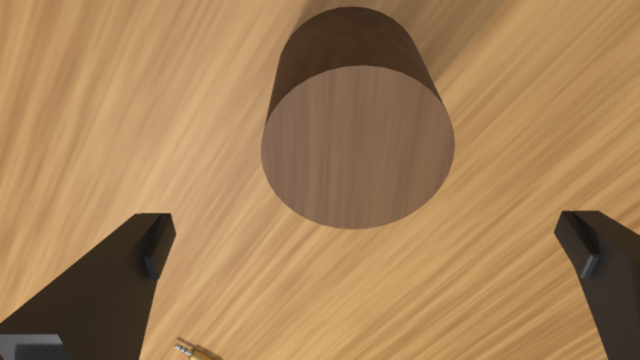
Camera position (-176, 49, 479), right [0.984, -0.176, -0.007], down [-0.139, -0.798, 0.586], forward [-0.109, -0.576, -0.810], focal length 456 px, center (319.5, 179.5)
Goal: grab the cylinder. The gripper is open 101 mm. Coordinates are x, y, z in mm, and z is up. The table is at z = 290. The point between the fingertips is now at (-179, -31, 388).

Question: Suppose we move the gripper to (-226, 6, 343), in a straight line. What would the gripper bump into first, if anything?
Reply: The cylinder

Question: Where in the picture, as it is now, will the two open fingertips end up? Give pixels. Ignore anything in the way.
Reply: (24, 55) and (350, 52)

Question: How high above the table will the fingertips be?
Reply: 53 mm

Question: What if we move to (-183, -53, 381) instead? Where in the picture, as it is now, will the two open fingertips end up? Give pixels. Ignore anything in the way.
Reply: (191, 260) and (521, 259)

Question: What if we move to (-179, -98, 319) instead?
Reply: (263, 230) and (478, 228)

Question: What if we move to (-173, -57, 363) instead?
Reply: (236, 228) and (533, 227)

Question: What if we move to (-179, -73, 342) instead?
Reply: (242, 224) and (495, 222)
